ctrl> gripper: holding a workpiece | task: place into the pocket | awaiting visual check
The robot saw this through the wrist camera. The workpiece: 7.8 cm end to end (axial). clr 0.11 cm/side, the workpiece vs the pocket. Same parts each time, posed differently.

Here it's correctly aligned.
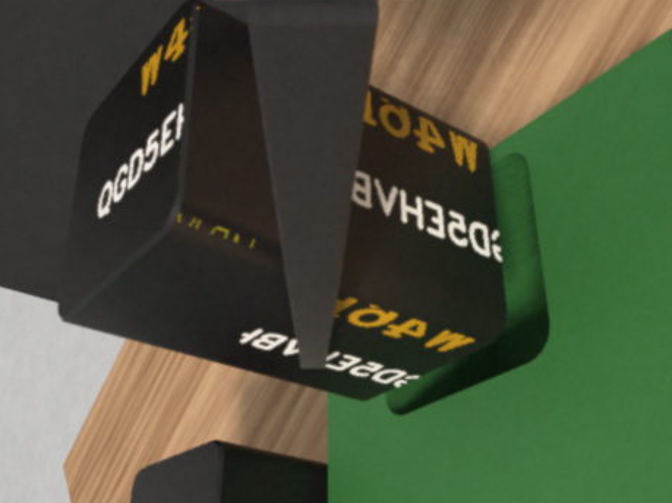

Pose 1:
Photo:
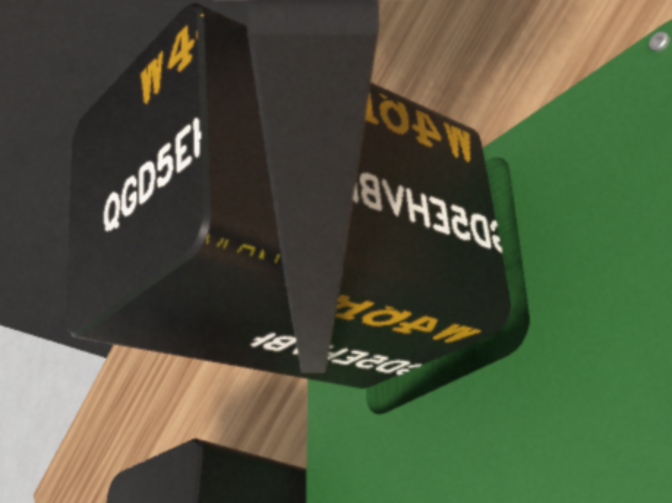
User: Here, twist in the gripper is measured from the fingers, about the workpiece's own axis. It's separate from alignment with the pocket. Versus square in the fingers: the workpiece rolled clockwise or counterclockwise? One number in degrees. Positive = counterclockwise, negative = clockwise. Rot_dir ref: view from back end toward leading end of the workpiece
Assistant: 0
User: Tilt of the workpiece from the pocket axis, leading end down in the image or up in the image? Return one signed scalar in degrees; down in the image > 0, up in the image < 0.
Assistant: -6
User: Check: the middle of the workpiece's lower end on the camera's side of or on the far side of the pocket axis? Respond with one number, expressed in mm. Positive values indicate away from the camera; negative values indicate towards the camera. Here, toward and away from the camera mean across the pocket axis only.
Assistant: -1.1
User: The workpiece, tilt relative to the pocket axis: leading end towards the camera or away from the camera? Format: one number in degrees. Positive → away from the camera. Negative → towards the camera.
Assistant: +6
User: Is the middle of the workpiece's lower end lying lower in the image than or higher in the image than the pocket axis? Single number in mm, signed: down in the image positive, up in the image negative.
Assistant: -3.5
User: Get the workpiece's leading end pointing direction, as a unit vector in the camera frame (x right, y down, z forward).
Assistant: [0.77, 0.21, 0.60]

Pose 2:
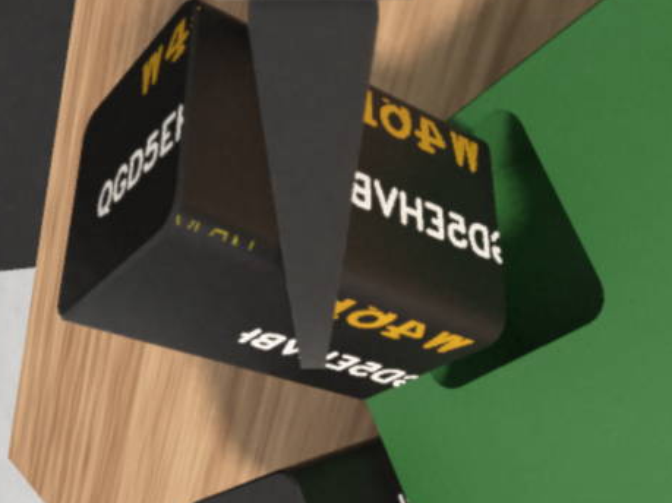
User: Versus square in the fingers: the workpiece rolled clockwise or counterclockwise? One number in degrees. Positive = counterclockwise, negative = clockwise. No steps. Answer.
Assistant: -1
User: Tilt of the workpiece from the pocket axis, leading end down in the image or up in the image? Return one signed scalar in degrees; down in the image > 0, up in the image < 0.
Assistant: +23
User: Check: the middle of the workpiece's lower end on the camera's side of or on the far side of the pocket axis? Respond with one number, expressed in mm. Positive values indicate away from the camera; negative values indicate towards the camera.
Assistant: +7.0
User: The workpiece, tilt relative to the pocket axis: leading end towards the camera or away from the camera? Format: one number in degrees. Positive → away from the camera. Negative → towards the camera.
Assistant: -10
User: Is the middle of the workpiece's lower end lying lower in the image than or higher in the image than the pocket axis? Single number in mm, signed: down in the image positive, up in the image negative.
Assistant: +2.4
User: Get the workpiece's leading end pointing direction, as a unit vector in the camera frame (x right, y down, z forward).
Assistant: [0.81, 0.28, 0.52]

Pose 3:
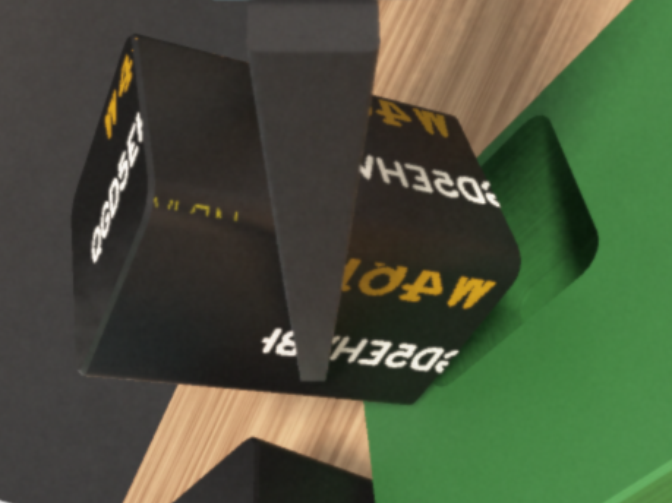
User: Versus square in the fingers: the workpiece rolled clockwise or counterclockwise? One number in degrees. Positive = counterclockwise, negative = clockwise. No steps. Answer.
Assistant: +17
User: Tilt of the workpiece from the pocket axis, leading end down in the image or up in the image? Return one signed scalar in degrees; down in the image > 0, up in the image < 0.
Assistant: -15
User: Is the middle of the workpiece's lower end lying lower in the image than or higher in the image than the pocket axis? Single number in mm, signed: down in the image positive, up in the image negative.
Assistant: +9.0
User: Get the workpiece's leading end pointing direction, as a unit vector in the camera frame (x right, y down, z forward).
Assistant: [0.89, 0.14, 0.43]

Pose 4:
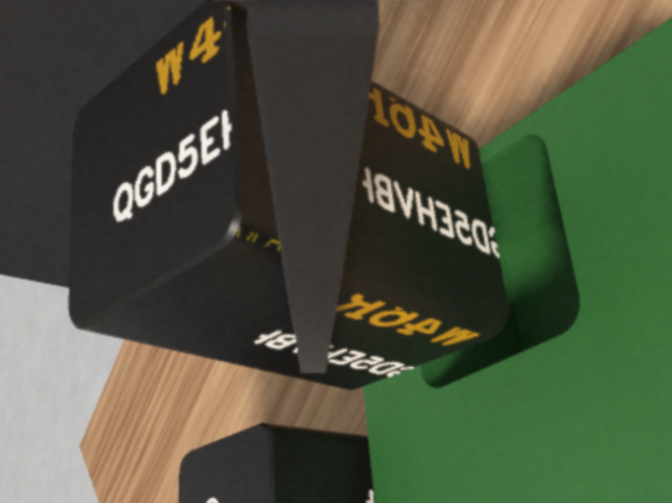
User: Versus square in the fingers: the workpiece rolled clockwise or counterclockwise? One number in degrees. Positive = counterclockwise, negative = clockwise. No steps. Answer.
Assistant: +1
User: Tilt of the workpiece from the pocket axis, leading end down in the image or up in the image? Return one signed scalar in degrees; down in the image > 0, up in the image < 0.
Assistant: +4
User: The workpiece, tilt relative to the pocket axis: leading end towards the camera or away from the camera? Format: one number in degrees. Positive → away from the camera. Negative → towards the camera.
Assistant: +8
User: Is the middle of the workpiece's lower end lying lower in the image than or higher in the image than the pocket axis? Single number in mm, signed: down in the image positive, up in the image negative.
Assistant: +5.2
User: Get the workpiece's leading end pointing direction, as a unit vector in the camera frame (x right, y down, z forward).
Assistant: [0.71, 0.24, 0.67]

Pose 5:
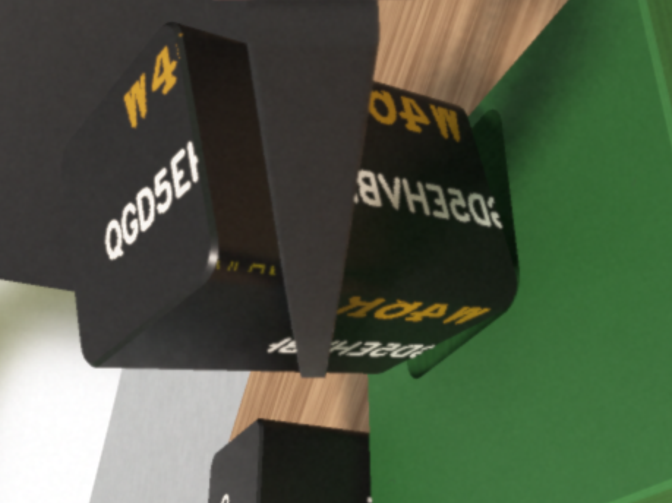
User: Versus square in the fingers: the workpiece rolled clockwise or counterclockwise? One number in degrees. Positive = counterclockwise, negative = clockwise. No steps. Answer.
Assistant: +2
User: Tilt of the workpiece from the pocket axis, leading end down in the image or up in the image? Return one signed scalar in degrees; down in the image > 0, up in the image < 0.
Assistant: -2
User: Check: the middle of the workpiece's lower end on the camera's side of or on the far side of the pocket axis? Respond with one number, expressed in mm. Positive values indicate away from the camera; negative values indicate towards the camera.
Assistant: -3.4
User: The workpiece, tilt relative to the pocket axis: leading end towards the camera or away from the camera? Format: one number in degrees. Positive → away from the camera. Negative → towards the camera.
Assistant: +20
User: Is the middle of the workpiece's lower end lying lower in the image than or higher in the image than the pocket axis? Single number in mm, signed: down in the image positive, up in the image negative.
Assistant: +0.7
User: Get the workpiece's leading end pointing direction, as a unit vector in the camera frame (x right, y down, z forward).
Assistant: [0.78, 0.08, 0.62]

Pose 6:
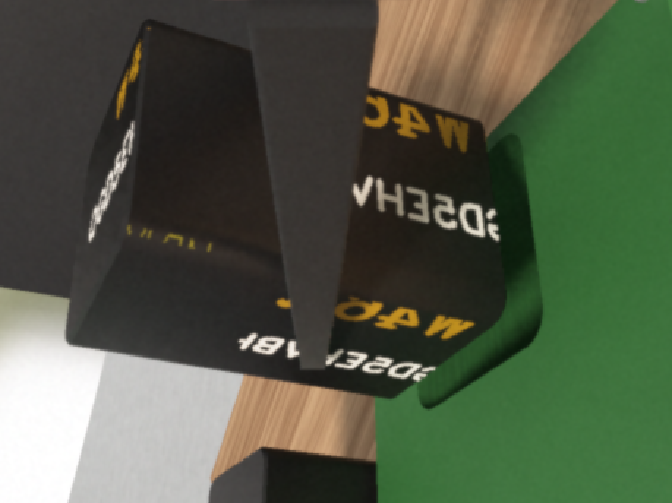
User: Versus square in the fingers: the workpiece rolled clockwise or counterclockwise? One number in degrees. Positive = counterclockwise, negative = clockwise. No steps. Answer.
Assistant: +2
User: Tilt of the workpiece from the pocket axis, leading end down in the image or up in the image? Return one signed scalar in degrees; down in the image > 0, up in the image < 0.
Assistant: +1
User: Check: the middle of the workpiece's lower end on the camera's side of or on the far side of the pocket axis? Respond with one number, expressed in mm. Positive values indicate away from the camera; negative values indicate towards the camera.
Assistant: -4.4
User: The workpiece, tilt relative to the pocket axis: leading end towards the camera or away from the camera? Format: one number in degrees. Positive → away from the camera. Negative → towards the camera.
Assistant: +2
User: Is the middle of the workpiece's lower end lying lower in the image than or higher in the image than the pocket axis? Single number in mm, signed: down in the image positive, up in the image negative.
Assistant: -1.1
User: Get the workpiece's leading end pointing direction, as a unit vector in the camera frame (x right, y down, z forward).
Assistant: [0.91, 0.20, 0.36]
